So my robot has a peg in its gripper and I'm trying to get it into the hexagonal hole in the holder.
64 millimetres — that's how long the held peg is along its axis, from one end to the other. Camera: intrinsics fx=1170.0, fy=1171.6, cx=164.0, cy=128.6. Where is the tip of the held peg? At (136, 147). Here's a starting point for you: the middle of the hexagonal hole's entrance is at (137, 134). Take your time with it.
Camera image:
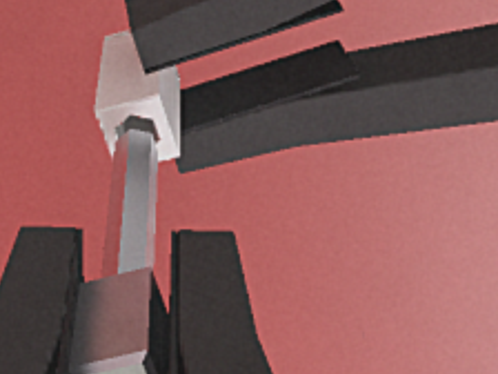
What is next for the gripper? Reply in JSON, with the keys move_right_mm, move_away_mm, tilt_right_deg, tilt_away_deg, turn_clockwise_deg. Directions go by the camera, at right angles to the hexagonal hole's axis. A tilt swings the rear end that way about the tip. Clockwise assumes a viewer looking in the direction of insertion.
{"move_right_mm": 0.0, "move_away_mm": 0.0, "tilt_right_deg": 0, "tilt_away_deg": 0, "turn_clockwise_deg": 0}
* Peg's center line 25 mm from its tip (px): (130, 226)
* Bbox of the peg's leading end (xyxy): [115, 129, 157, 165]
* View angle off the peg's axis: 30°
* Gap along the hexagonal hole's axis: 4.4 mm
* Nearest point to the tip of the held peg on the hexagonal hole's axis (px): (136, 147)
